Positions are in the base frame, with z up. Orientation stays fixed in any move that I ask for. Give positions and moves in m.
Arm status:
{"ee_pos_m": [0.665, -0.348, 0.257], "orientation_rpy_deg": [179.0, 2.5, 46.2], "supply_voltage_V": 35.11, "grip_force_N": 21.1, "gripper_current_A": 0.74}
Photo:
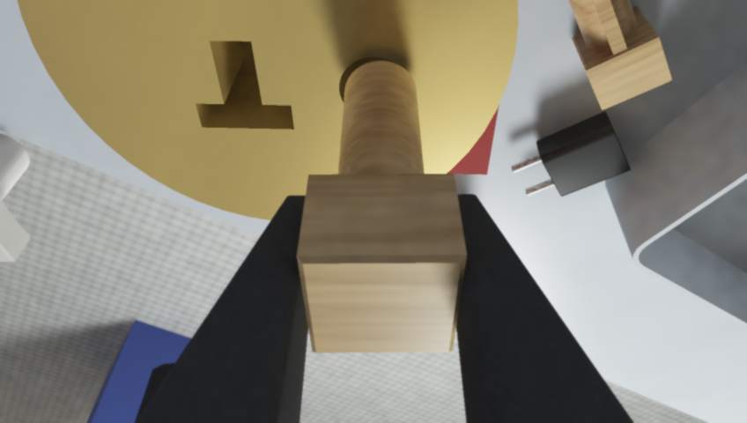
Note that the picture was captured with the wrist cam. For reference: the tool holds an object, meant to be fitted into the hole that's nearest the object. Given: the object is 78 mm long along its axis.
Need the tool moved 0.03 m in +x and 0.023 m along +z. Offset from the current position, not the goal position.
[0.030, 0.000, 0.023]
